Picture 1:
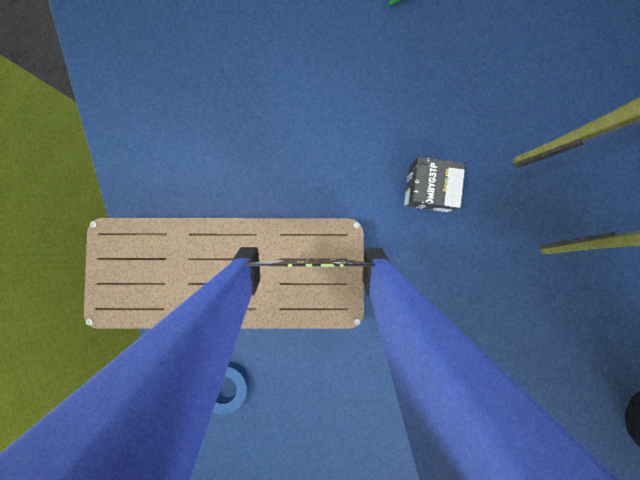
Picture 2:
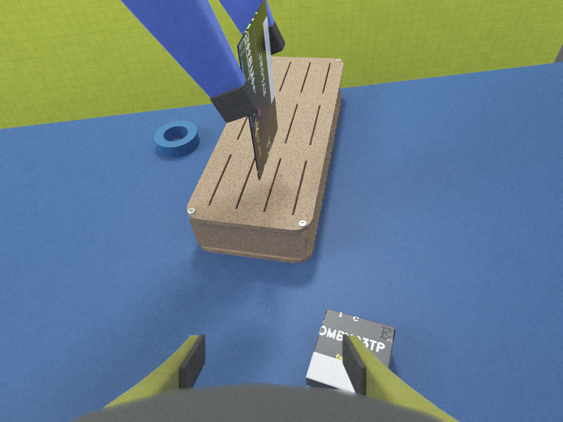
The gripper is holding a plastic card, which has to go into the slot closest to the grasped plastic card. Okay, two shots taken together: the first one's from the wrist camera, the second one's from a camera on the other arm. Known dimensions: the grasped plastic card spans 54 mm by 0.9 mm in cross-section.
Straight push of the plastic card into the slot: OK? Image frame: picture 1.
Yes. It's lined up and straight, so slide it straight in.
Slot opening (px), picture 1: (313, 259)
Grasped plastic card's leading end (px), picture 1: (313, 260)
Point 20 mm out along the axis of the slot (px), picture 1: (313, 259)
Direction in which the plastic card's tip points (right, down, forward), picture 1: [-0.01, 0.05, 1.00]
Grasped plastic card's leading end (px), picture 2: (268, 153)
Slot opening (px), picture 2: (272, 183)
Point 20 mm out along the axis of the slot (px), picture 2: (270, 162)
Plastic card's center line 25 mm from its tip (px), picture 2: (265, 121)
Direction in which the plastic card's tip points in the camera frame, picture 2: [0.08, 0.65, 0.75]
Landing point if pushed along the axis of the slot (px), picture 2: (272, 183)
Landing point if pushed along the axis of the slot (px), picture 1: (313, 259)
